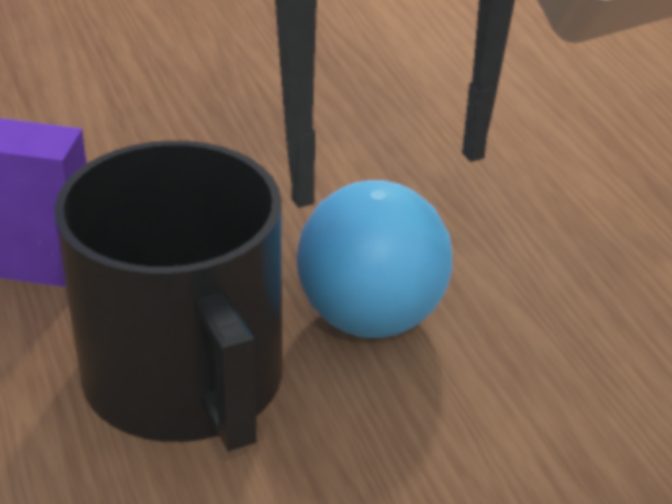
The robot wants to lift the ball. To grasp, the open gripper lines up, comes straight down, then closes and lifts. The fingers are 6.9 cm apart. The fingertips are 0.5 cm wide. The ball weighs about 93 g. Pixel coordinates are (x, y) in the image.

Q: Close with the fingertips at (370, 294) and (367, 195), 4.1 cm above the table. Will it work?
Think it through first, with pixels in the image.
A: Way in: clear.
The fingers overlap it by 2.5 cm from their tips.
Width at the pads: 6.3 cm
Once gripped, the pads press on it about 10° from head-on.
Weight: about 93 g
Center of mass: (374, 259), 0.3 cm horizontally from the middle of where it's gripped
The pads can hold that.
Answer: Yes.
